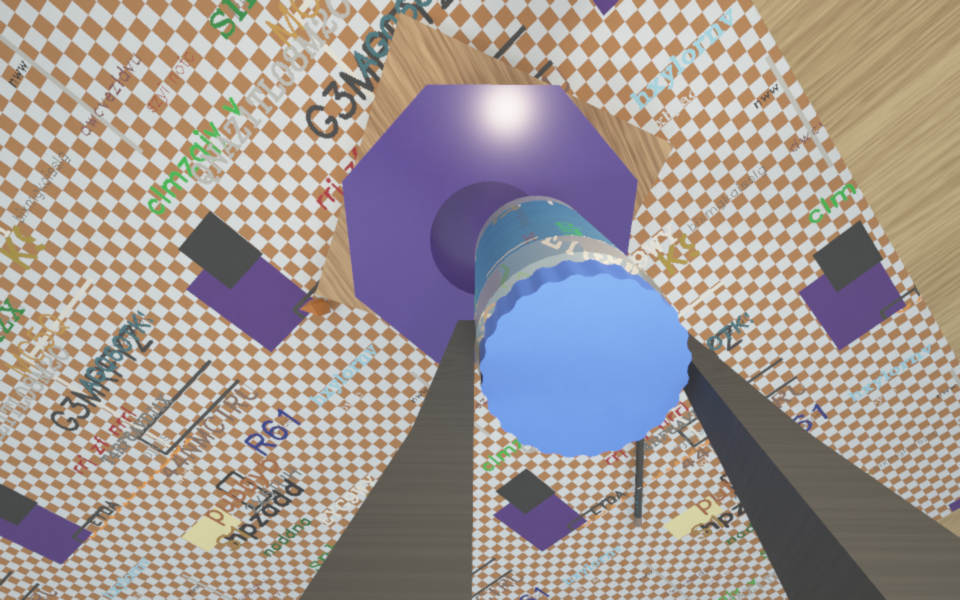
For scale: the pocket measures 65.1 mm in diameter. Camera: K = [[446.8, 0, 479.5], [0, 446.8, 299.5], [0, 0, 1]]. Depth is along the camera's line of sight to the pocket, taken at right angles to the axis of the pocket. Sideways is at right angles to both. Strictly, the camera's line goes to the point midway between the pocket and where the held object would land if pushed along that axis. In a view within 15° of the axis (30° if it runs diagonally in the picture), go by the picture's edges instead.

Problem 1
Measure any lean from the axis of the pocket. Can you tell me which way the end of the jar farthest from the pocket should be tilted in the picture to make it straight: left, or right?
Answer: Right
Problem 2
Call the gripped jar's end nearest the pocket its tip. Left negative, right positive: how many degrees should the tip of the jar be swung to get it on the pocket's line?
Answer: -2°
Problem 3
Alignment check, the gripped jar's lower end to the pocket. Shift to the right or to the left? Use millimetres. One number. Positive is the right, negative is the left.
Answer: -19.0
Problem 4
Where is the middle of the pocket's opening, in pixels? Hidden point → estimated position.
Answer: (489, 241)
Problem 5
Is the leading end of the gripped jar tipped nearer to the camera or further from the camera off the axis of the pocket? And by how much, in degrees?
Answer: further, 2 degrees
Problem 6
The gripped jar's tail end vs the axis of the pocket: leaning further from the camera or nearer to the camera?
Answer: nearer
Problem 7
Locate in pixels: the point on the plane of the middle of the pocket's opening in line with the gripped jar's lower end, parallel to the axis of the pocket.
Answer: (526, 240)
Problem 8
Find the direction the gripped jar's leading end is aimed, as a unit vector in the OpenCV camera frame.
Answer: [-0.01, -0.37, 0.93]
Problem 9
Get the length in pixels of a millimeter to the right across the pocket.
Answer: 1.8
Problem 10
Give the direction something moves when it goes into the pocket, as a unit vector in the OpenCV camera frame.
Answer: [-0.05, -0.39, 0.92]
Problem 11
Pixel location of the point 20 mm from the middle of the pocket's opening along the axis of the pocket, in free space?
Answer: (492, 252)
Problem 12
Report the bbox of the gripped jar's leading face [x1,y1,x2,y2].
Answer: [479, 199, 586, 303]
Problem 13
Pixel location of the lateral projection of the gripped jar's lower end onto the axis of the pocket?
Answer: (492, 255)
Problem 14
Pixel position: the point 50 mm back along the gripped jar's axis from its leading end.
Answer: (548, 288)
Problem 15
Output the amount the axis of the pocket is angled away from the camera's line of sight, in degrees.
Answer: 16 degrees
